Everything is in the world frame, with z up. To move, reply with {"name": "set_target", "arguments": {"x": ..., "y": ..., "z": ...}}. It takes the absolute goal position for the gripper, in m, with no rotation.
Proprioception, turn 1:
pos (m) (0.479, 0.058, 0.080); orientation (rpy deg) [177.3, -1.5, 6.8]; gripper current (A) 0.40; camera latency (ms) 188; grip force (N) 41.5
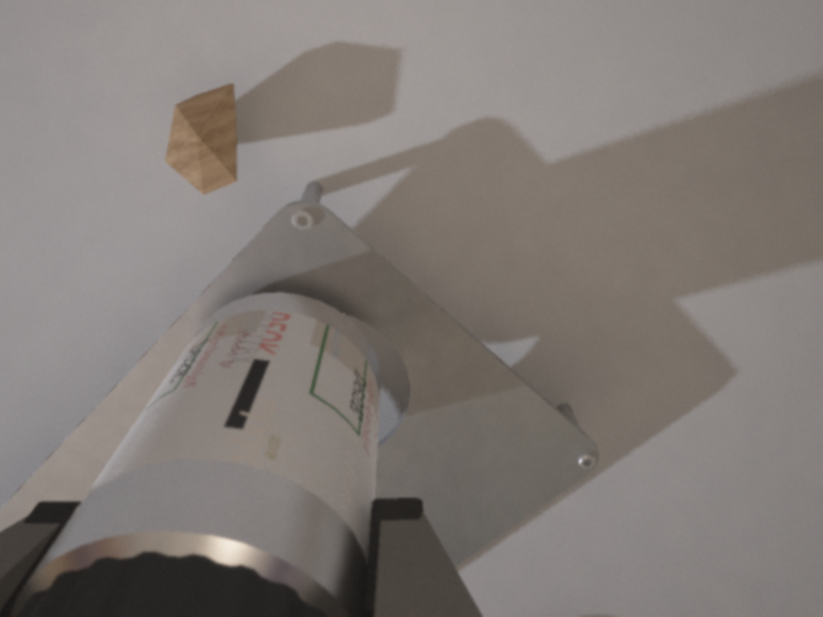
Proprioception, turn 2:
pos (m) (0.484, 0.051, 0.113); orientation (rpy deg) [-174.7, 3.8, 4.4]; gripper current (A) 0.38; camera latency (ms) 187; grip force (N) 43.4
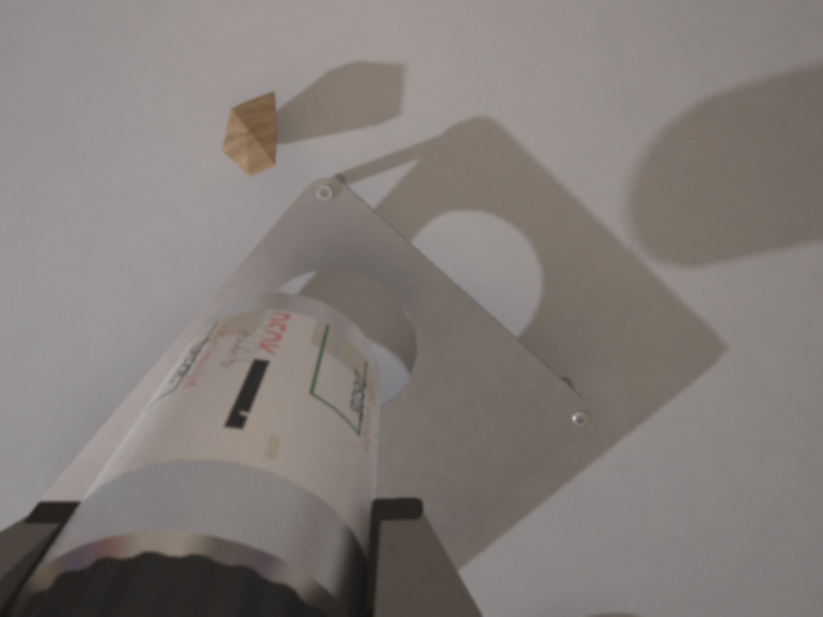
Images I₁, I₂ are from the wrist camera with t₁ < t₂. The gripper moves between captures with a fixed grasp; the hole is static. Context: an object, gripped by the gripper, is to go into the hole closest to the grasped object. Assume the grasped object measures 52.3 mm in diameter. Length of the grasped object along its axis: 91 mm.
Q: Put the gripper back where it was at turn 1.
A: {"name": "set_target", "arguments": {"x": 0.479, "y": 0.058, "z": 0.080}}
